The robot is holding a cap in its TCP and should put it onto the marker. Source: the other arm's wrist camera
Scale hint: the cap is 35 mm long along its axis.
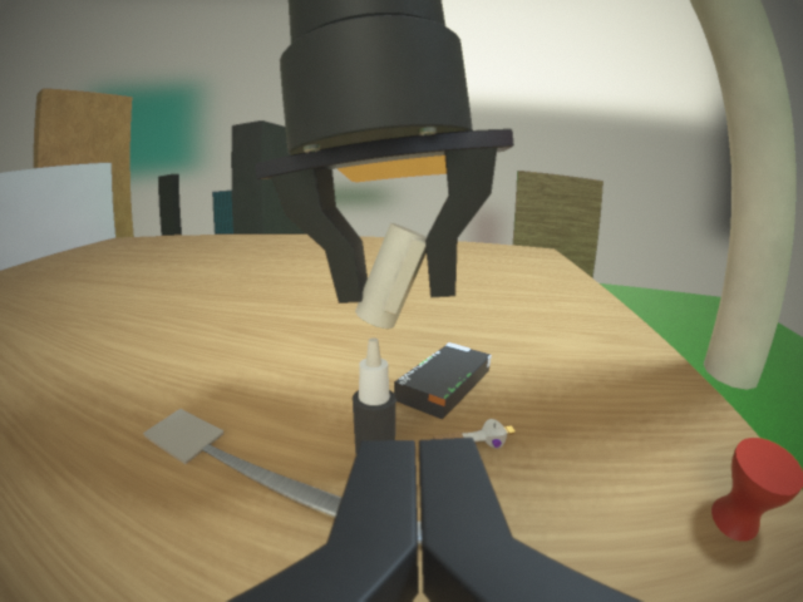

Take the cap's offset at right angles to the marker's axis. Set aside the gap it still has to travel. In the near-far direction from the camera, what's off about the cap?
It's too far from the camera.
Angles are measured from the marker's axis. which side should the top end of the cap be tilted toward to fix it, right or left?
left
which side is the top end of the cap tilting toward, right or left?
right
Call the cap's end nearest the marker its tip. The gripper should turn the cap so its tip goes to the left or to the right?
So the tip goes to the right.
